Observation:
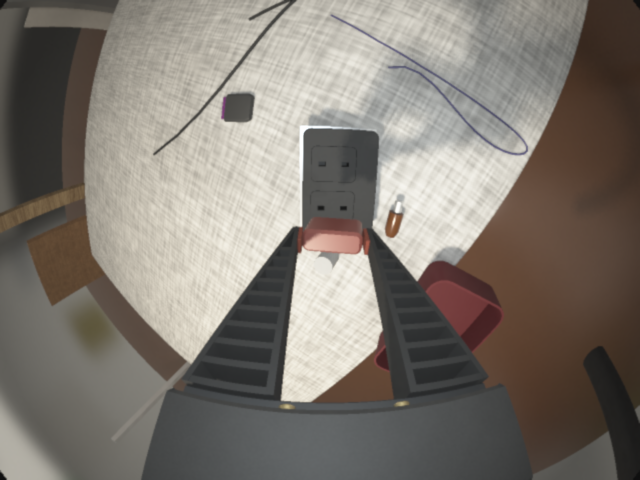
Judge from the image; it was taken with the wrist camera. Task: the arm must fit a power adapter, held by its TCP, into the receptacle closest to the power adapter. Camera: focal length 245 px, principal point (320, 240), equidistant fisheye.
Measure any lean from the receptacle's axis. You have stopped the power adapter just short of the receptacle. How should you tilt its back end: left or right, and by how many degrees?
Right, 10°
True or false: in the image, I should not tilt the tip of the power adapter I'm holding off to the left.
False
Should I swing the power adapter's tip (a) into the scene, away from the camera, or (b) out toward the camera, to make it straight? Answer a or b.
b
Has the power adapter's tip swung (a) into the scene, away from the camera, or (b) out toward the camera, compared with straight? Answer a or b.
a
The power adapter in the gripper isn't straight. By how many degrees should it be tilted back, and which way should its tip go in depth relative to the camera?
4°, tip toward the camera
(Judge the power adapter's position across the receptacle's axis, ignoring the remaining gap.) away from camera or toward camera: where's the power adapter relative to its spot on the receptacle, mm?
toward camera, 1.9 mm
